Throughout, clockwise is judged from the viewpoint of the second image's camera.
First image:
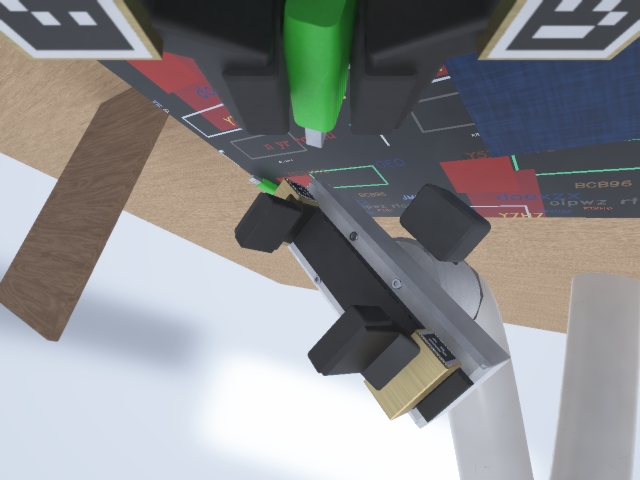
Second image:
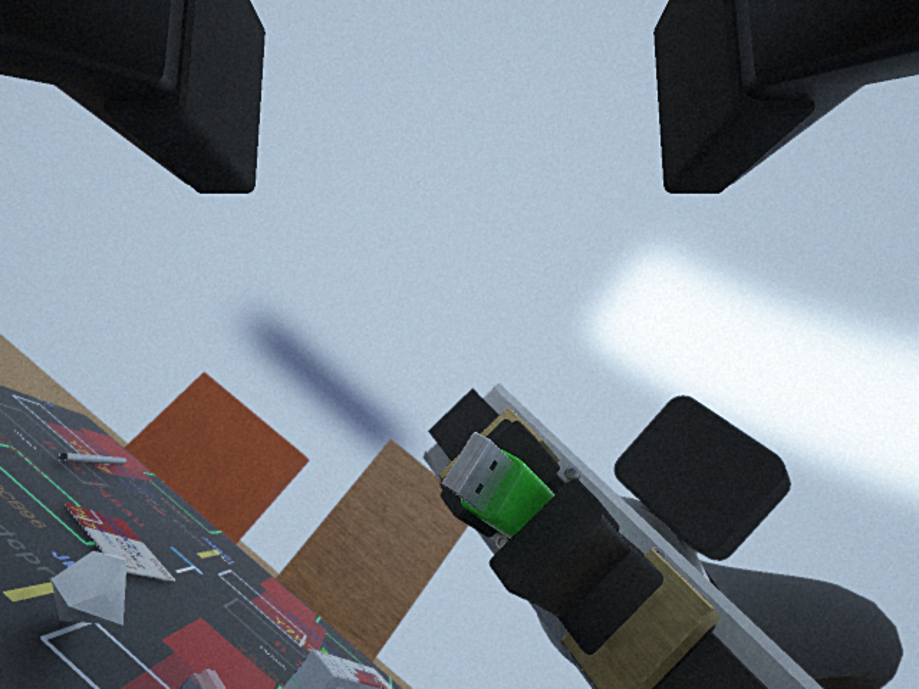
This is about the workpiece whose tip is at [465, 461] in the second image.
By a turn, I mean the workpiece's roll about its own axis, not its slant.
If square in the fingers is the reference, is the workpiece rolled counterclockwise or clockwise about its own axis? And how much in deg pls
17° counterclockwise
